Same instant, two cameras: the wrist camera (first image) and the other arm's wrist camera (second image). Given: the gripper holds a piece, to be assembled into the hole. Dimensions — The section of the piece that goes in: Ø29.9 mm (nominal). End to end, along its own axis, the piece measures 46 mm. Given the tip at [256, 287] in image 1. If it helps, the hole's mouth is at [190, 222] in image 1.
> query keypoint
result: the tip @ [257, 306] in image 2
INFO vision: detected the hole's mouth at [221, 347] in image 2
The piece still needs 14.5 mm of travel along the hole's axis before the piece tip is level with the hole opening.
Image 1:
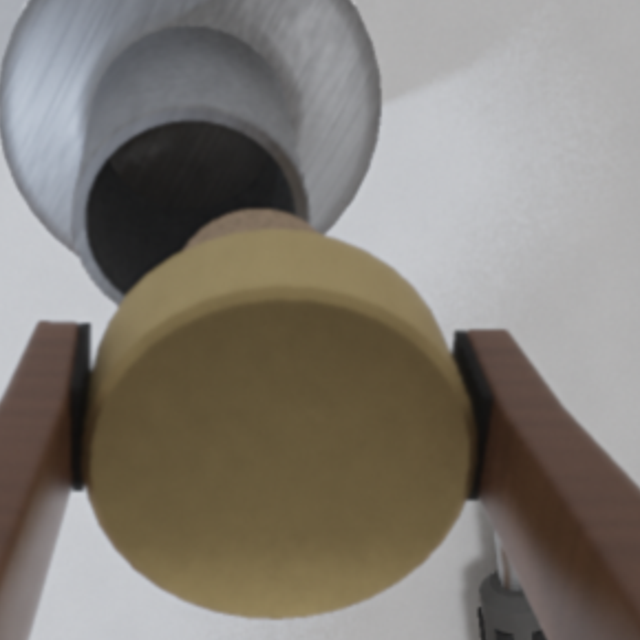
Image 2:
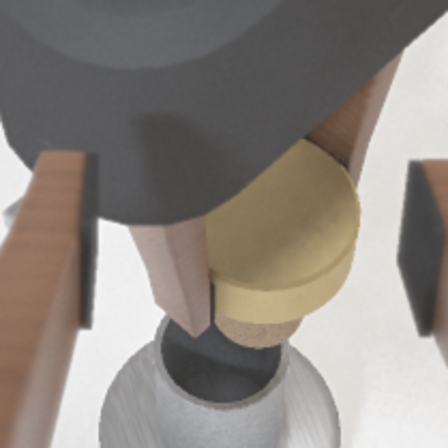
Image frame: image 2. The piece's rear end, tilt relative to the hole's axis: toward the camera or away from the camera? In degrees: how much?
0°
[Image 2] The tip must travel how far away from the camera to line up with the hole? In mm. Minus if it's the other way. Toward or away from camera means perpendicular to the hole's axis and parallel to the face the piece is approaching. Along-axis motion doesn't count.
-4.6
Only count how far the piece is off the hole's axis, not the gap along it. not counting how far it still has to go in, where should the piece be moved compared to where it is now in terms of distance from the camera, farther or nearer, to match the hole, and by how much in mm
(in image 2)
nearer, 4.6 mm
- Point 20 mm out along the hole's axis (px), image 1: [190, 279]
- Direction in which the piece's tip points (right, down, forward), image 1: [0.03, -0.47, 0.88]
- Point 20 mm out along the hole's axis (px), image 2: [222, 310]
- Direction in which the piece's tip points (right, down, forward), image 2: [0.06, 0.55, 0.83]
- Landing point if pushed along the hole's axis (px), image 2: [255, 333]
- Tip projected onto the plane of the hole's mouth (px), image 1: [251, 246]
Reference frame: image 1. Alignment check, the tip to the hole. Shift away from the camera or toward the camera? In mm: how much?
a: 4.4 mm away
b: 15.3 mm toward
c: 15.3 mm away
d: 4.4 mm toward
d
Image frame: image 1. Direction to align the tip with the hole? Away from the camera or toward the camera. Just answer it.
Toward
